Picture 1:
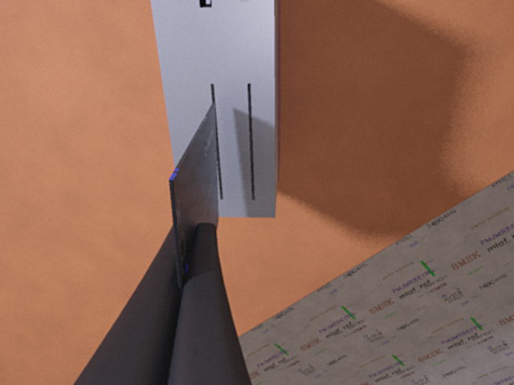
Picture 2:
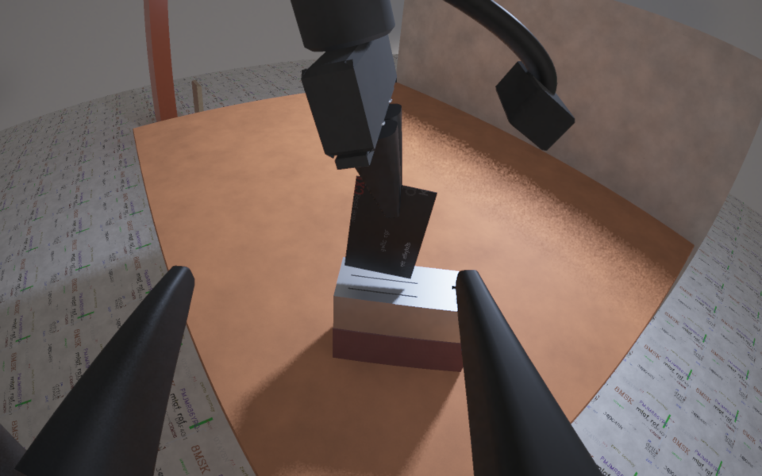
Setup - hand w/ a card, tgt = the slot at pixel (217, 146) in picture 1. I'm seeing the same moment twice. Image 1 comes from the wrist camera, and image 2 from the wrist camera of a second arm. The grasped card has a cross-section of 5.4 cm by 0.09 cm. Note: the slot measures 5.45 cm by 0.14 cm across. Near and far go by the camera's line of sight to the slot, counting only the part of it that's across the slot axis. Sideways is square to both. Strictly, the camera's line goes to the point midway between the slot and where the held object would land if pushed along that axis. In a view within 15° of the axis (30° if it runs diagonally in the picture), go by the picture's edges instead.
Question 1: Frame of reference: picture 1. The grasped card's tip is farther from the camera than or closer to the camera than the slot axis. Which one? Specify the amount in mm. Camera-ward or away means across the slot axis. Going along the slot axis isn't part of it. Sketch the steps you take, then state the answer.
Picture 1: tip at [216, 164], slot at [217, 146]
Picture 2: tip at [377, 272], slot at [384, 279]
Let g be the gap along the axis, d the offset away from picture 1's camera, and s the offset to the right in picture 1
s ≈ 3.0 mm
In picture 1 it looks 7.6 mm out along the axis: 0.39 g + 0.92 d - 0.02 s = 7.6
In picture 2 it looks 5.0 mm out along the axis: 0.73 g + 0.31 d - 0.61 s = 5.0
Solving: g = 7.1 mm, d = 5.3 mm
=> farther, 5.3 mm
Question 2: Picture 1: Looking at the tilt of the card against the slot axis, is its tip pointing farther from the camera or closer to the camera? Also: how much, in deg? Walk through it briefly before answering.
Tip at [216, 164]
50 mm back along its center line: [201, 217]
If it were straight, that would be at [188, 227]
The difference has a component of 13.5 px closer to the camera
At about 2.62 px/mm, that's 13.5 / 2.62 = 5.2 mm
Its back end leans asin(5.2 / 50) = 6° that way, so its tip points farther from the camera
=> farther, 6 degrees
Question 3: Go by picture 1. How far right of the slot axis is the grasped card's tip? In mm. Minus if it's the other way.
3.0
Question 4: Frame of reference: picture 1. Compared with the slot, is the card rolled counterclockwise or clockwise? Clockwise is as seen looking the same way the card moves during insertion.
clockwise
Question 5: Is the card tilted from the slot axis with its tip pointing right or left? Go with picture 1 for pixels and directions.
left
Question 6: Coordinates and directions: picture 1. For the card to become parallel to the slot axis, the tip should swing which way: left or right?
right
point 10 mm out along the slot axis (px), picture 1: [213, 154]
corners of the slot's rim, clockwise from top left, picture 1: [210, 85], [214, 85], [223, 198], [220, 198]
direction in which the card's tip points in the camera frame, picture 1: [-0.01, -0.40, 0.92]
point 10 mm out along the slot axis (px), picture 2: [385, 270]
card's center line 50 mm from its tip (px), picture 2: [387, 225]
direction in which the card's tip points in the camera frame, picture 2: [-0.15, 0.72, 0.67]
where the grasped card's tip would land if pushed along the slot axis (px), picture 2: [376, 278]
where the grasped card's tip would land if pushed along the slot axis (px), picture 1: [218, 158]
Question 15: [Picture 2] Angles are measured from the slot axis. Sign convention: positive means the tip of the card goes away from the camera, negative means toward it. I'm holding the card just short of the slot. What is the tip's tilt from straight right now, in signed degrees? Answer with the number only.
5
